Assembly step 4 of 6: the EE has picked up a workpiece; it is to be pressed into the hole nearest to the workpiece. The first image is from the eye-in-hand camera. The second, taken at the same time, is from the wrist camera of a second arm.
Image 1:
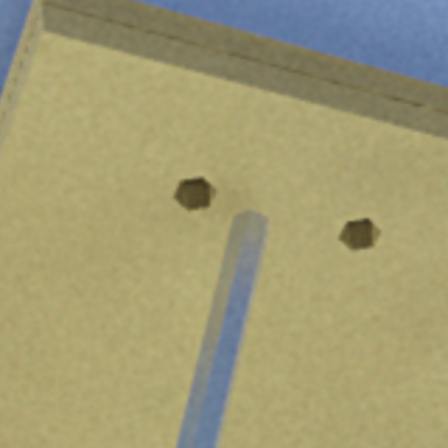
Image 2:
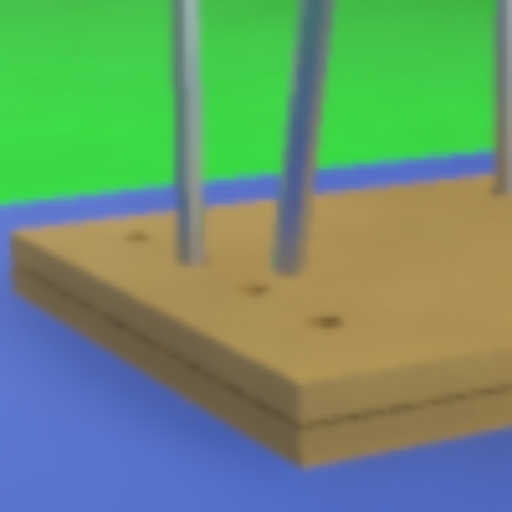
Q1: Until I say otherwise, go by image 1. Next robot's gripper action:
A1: Tilt the workpiece's back end 12° right and 4° away from the camera, pivoting on its tip. Roll it 22° clockwise, as seen from its back end. Shift the workpiece 4.4 mm left. Then slide it straight in.
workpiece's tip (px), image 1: (251, 223)
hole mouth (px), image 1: (195, 194)
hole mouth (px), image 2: (325, 321)
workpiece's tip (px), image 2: (287, 270)
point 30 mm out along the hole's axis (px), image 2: (322, 2)
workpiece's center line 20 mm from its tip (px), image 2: (309, 70)
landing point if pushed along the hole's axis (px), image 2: (288, 315)
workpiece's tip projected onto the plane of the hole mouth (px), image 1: (248, 189)
